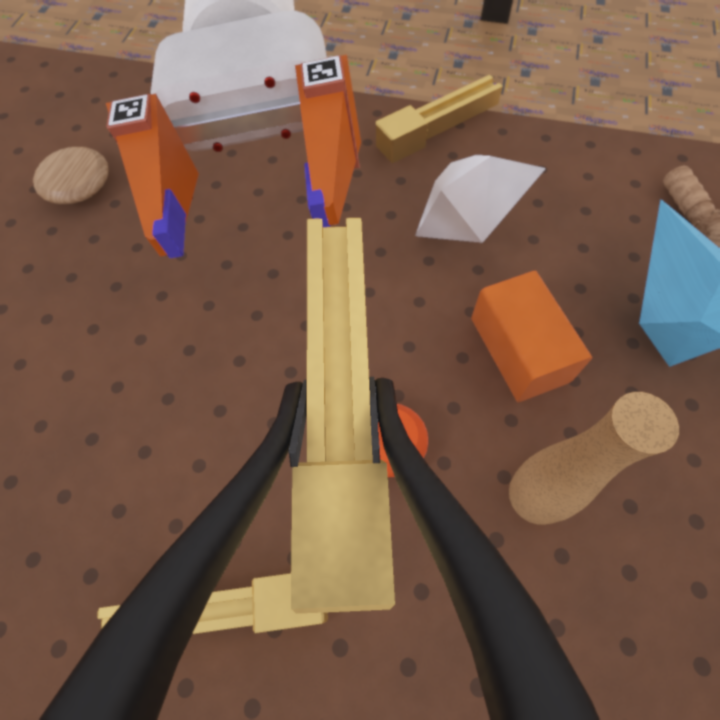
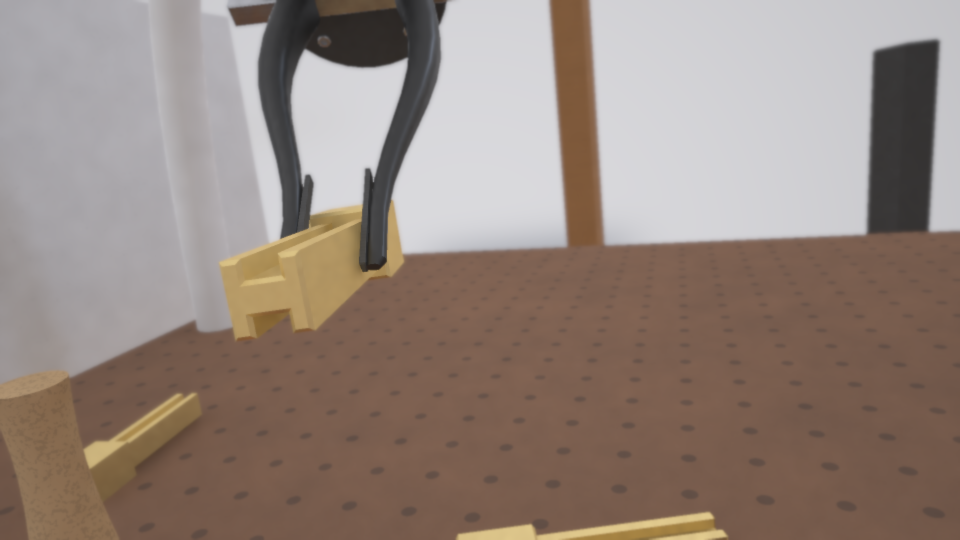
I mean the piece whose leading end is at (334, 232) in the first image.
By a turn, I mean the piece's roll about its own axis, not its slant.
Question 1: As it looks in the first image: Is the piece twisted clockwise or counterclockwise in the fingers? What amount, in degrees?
3 degrees clockwise

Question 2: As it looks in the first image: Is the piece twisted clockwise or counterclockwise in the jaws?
Clockwise

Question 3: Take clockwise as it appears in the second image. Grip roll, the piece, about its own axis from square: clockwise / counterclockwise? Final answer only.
Counterclockwise
